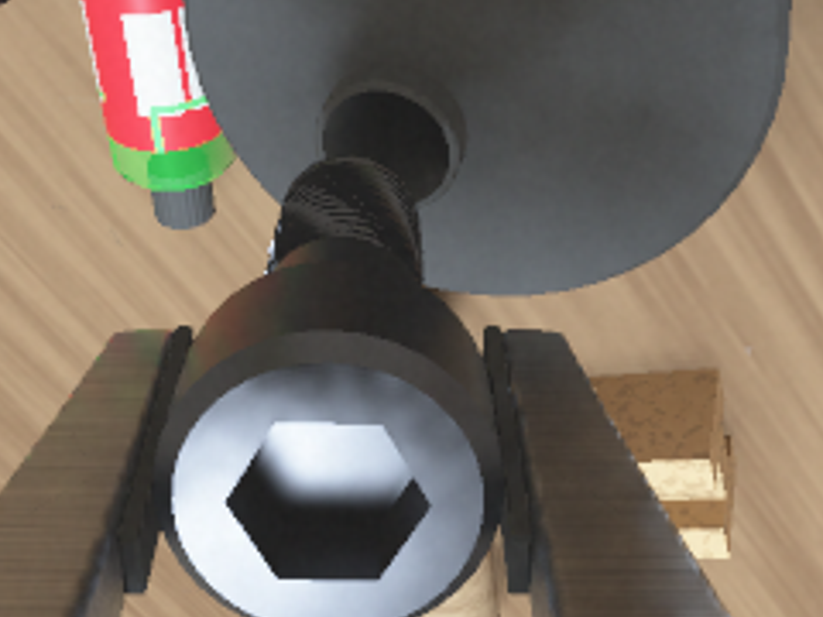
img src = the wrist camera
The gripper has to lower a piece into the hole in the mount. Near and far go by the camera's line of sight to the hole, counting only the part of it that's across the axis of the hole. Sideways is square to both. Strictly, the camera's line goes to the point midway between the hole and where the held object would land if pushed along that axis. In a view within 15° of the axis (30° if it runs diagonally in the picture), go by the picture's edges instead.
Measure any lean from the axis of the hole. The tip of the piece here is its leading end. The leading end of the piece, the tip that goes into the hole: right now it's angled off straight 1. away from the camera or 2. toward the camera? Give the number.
1

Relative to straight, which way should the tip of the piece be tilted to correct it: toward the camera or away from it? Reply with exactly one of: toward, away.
toward

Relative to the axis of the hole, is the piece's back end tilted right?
yes

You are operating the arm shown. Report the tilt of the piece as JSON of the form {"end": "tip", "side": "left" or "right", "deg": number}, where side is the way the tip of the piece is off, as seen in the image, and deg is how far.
{"end": "tip", "side": "left", "deg": 6}

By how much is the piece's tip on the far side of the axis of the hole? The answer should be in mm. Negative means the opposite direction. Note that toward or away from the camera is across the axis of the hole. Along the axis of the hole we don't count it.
-2.9

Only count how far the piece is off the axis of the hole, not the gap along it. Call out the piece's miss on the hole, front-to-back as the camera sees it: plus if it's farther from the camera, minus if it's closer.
-2.9 mm
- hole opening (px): (385, 150)
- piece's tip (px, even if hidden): (349, 222)
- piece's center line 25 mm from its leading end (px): (344, 285)
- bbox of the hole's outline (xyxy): [322, 90, 449, 206]
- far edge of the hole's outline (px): (362, 198)
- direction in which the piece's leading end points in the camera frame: [0.00, -0.43, 0.90]
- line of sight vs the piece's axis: 18 degrees
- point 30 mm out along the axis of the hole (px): (332, 262)
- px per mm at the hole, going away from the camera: 5.4
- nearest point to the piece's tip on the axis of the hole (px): (344, 237)
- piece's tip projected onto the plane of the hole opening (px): (390, 135)
